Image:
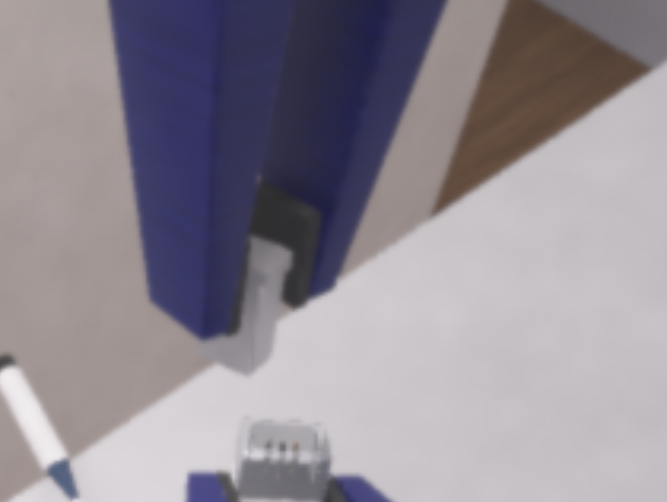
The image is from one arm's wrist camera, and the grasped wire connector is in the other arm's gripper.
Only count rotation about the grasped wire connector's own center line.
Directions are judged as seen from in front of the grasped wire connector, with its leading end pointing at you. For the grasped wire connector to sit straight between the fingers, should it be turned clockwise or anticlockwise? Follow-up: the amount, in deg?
Anticlockwise, 19°
